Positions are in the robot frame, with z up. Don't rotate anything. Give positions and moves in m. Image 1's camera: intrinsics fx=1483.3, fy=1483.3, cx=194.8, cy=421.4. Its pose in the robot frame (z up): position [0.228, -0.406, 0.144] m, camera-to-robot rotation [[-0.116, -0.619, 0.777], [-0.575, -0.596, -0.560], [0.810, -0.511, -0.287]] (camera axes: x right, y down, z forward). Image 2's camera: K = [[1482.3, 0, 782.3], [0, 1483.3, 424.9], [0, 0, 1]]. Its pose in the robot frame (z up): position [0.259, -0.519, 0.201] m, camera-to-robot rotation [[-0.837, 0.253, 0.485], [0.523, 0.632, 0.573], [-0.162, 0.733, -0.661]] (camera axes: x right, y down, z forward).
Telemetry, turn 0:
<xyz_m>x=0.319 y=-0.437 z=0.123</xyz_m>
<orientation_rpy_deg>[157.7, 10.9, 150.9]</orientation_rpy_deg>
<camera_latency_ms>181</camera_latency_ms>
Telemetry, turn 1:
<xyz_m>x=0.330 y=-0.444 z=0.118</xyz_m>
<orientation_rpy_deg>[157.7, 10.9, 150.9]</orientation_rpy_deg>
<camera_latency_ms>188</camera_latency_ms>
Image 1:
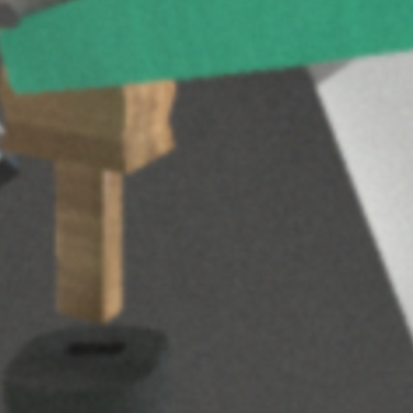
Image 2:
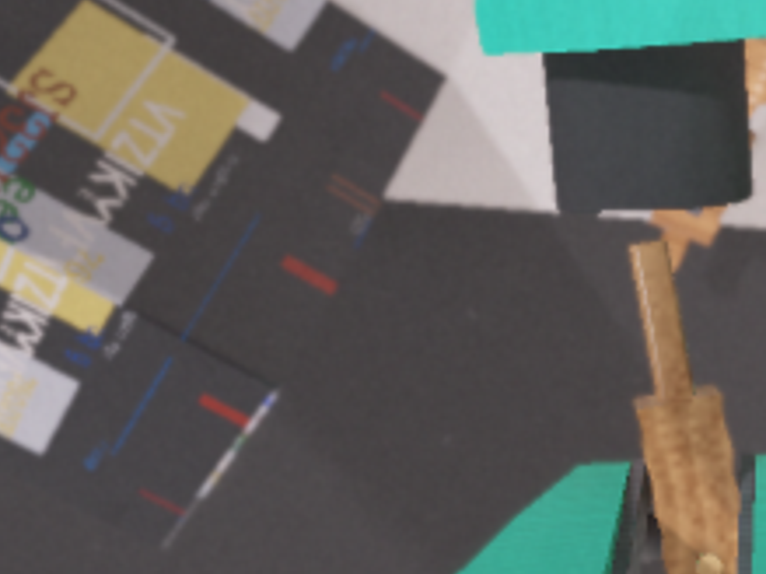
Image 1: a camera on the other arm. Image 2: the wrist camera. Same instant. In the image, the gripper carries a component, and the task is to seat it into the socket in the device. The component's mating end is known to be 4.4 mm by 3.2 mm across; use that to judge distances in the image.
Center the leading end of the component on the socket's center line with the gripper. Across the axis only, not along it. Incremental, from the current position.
x=0.001 y=0.000 z=0.000
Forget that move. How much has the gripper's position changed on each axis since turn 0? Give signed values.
x=0.011 y=-0.007 z=-0.005
